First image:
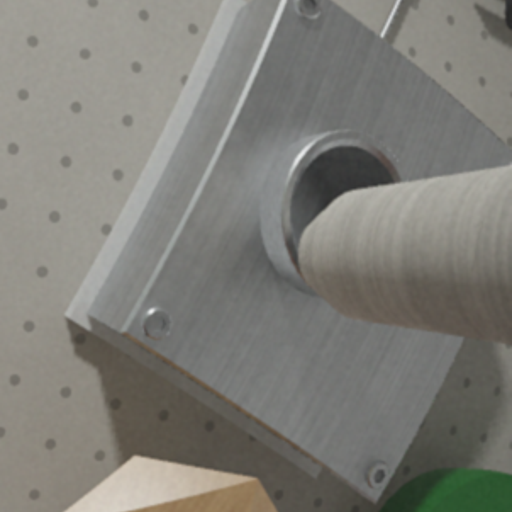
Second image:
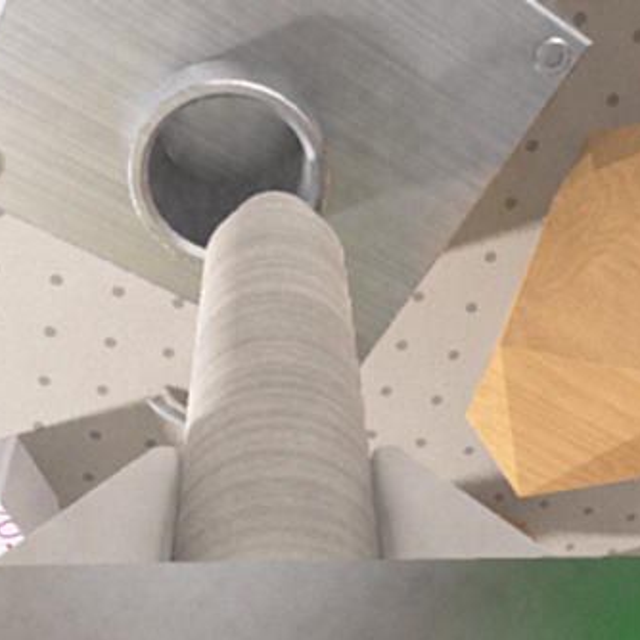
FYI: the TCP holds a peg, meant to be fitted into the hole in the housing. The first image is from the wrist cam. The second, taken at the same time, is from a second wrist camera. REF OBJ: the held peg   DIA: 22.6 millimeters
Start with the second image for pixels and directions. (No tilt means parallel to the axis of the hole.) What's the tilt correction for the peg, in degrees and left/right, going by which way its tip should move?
2° left
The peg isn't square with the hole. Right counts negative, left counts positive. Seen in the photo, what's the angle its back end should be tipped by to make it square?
-2°
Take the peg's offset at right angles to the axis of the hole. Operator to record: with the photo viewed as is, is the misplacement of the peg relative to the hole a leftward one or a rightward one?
Rightward
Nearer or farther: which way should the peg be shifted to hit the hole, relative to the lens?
Nearer
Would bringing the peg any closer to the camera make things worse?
No
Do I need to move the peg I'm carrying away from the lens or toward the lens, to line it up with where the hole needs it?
I need to move it toward the lens.
